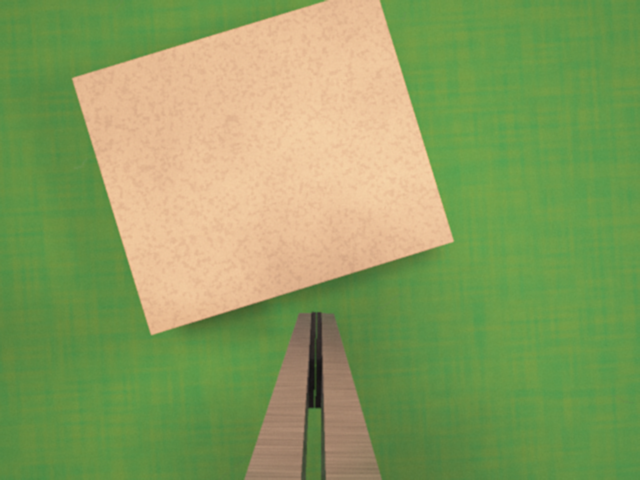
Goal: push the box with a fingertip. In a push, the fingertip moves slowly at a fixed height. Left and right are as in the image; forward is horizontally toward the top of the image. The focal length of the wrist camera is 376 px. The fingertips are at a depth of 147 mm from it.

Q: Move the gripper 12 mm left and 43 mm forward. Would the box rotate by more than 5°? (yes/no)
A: no
